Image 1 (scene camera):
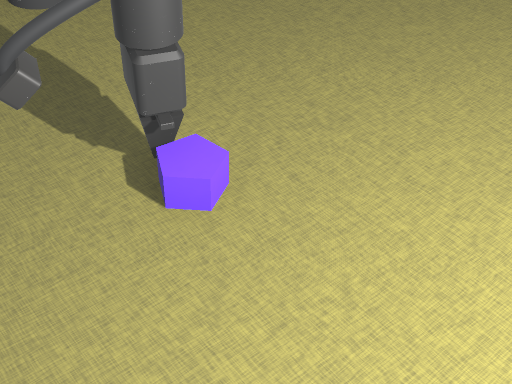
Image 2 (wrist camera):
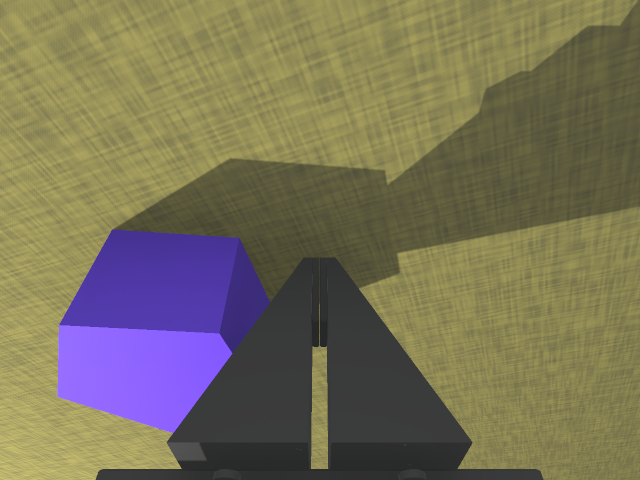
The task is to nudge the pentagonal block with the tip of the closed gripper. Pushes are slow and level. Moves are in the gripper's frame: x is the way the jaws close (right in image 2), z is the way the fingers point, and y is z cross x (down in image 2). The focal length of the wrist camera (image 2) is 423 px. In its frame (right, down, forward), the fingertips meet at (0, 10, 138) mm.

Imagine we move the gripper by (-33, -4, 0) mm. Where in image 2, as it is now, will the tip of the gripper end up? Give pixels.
(216, 262)

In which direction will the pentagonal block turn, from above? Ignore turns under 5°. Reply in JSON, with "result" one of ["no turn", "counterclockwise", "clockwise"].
{"result": "counterclockwise"}
